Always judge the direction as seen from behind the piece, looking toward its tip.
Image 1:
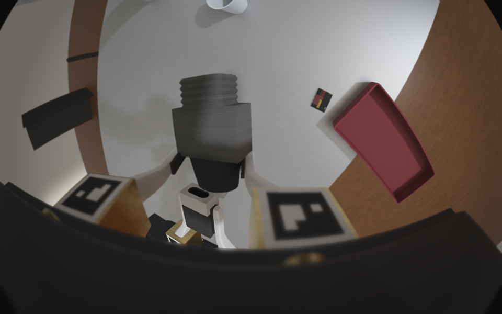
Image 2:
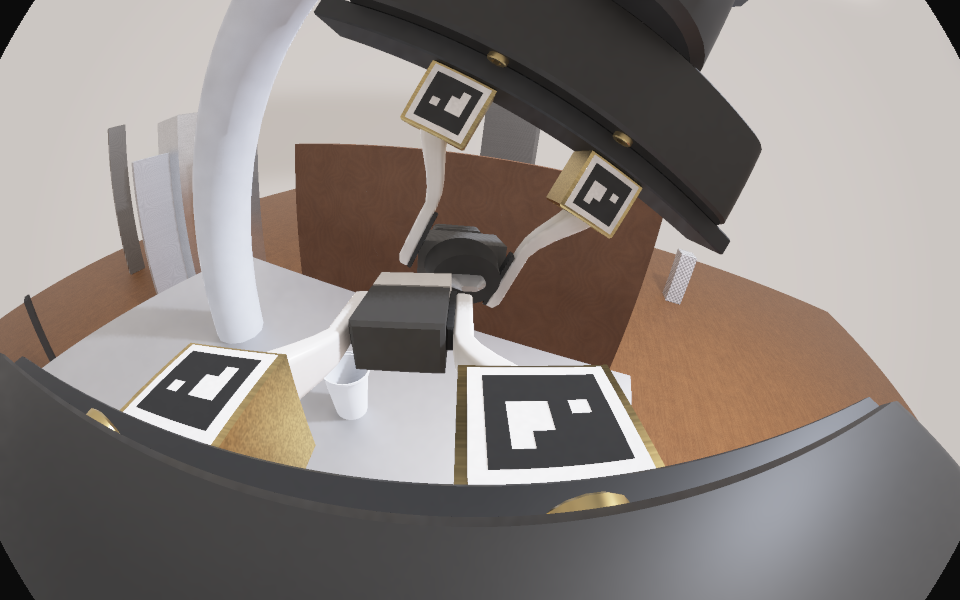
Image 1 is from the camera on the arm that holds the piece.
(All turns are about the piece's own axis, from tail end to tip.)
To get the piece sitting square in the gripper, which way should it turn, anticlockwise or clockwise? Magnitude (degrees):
Anticlockwise, 22.4°
